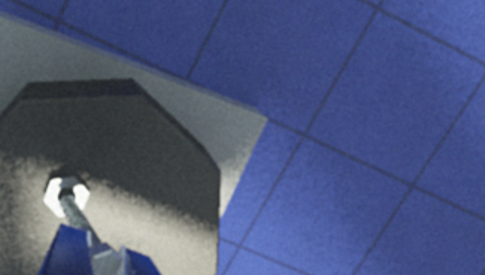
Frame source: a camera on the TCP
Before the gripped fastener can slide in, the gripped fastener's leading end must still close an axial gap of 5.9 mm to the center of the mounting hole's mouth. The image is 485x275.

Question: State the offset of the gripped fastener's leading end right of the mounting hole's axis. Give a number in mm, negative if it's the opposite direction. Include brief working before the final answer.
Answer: Tip at (66, 202), mounting hole at (66, 196)
Gap along the axis ≈ 5.9 mm
Pushed straight in, it lands at (67, 195)
Its miss has a component of 0.7 px right
Scale that way ≈ 3.6 px/mm
Offset = 0.7 / 3.6 = 0.2 mm
=> 0.2

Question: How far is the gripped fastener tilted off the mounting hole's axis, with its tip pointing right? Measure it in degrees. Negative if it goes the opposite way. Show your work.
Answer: Tip at (66, 202)
30 mm back along its center line: (103, 263)
If it were straight, that would be at (65, 251)
The difference has a component of 38.7 px right
At about 4.39 px/mm, that's 38.7 / 4.39 = 8.8 mm
Its rear end leans asin(8.8 / 30) = 17° that way, so its tip points left
=> -17

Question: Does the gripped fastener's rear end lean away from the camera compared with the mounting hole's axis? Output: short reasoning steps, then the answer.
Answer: Tip at (66, 202)
30 mm back along its center line: (103, 263)
If it were straight, that would be at (65, 251)
The difference has a component of 13.6 px away from the camera
At about 3.96 px/mm, that's 13.6 / 3.96 = 3.4 mm
Its rear end leans asin(3.4 / 30) = 7° that way, so its tip points toward the camera
=> yes

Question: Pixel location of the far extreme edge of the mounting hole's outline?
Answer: (66, 206)

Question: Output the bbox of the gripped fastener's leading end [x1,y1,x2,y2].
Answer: [58, 195, 75, 210]

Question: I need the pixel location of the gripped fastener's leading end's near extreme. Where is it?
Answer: (67, 194)

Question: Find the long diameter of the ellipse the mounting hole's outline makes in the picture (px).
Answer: 20 px

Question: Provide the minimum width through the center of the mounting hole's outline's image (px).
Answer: 19 px

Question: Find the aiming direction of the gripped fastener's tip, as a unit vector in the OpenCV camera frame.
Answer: [-0.33, -0.47, 0.82]
